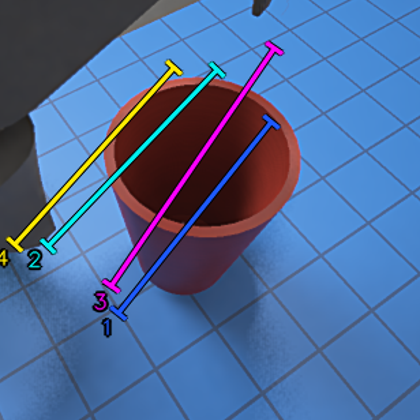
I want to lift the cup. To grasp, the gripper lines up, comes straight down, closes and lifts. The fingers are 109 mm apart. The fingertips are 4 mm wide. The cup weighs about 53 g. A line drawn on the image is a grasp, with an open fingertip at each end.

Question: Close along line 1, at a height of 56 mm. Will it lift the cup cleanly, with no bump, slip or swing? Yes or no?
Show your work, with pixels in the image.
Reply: Open fingertips: (118, 313) and (271, 121)
Way in: clear.
The fingers overlap it by 33 mm from their tips.
Width at the pads: 65 mm
Once gripped, the pads press on it about 10° from head-on.
Weight: about 53 g
Center of mass: (189, 212), 6 mm horizontally from the middle of where it's gripped
The pads can hold that.
Answer: Yes
